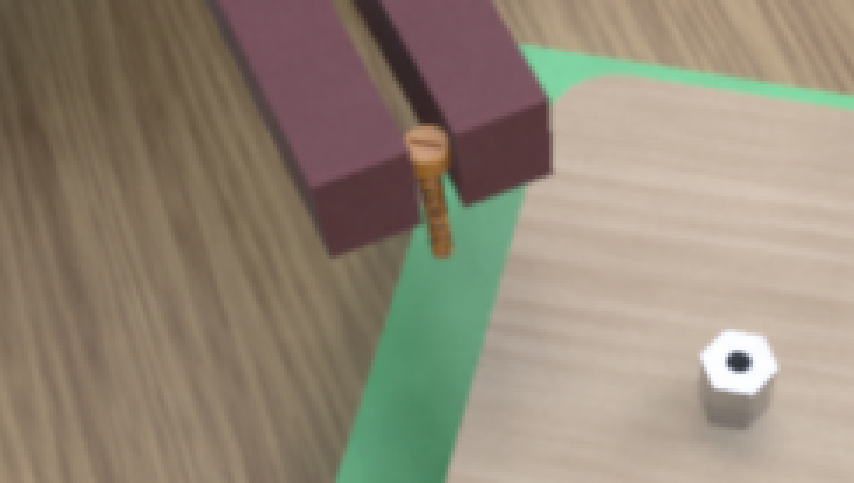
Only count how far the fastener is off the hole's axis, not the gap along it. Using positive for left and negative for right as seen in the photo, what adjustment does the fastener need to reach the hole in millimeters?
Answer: -37.7 mm
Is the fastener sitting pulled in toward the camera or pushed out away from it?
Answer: Pushed out away from the camera, 16.2 mm.
